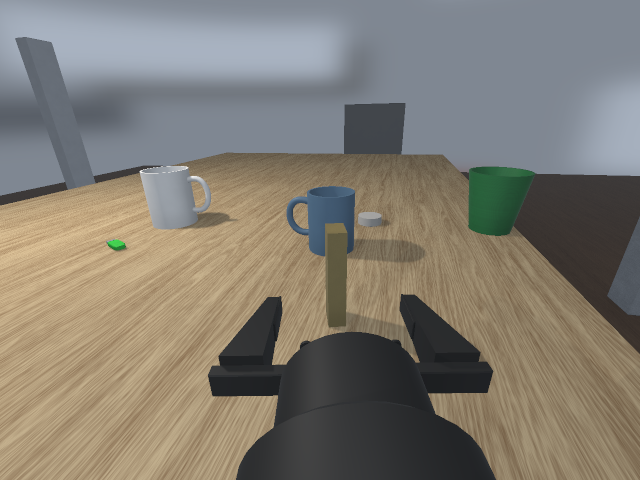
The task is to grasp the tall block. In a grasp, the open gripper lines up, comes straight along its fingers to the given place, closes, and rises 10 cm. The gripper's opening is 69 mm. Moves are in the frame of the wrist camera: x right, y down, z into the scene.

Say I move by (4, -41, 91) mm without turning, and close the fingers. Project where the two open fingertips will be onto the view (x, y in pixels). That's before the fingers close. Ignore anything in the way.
(299, 235) and (376, 234)

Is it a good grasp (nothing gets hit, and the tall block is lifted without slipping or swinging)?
Yes.
